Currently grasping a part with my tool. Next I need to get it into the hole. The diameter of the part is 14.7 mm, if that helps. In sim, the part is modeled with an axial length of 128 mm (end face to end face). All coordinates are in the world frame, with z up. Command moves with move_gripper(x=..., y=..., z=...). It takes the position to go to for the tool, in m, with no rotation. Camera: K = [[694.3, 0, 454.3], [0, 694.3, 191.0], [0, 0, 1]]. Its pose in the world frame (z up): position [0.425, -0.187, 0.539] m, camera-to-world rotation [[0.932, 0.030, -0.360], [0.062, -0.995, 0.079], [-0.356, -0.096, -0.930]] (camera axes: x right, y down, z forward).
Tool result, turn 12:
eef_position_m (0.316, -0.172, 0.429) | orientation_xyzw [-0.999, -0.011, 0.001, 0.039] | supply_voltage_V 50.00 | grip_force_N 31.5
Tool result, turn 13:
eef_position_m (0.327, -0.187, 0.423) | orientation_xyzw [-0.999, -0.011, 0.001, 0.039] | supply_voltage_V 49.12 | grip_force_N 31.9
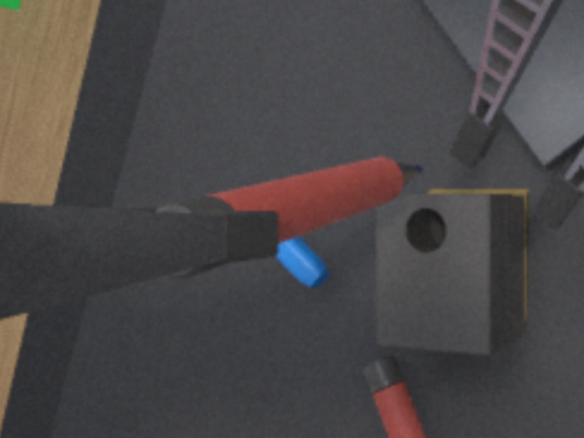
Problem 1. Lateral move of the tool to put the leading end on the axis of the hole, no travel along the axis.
move_gripper(x=0.328, y=-0.210, z=0.421)

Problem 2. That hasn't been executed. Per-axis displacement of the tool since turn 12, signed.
(0.011, -0.015, -0.006)

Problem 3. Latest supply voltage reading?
49.12 V
